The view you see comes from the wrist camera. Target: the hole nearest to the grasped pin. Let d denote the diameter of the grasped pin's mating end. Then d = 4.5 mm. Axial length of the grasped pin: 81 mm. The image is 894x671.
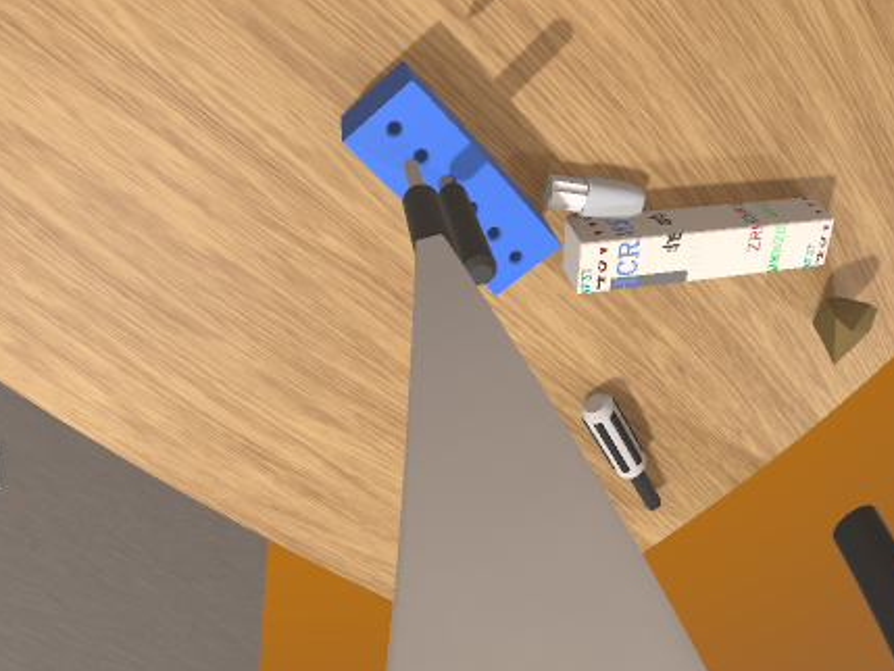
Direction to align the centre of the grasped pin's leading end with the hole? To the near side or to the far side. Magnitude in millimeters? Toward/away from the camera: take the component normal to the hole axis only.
0.7 mm to the far side
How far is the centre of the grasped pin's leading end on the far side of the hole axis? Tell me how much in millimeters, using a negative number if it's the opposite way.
-0.7
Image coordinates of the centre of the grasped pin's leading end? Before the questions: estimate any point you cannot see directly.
(408, 158)
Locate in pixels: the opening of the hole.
(394, 128)
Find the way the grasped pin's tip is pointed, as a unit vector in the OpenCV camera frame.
[0.03, -0.51, 0.86]
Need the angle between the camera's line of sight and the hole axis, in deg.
20
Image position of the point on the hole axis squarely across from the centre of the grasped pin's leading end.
(404, 161)
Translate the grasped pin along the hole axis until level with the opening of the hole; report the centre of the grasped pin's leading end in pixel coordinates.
(398, 126)
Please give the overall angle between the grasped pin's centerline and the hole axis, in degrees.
0
